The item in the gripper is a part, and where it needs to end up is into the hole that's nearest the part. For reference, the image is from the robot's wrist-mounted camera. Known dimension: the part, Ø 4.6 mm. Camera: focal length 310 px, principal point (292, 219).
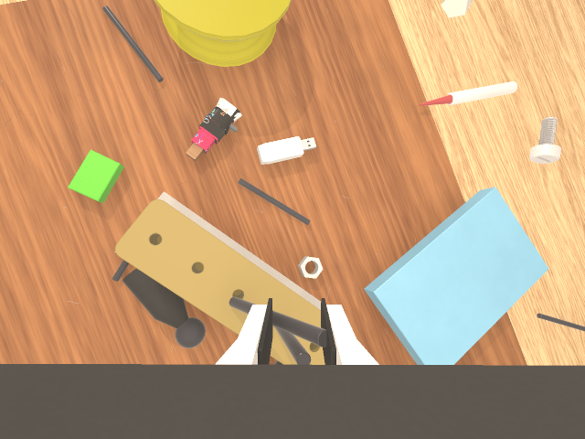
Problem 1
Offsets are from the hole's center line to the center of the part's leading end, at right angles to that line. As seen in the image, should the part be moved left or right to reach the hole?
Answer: Right
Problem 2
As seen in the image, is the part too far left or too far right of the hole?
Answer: Too far left
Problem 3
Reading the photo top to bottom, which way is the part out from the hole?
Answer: Toward the bottom
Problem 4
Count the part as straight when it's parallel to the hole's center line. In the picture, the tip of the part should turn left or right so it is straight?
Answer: right
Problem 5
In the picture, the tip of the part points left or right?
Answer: left
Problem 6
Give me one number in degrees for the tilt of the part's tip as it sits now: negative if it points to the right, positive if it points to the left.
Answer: +20°
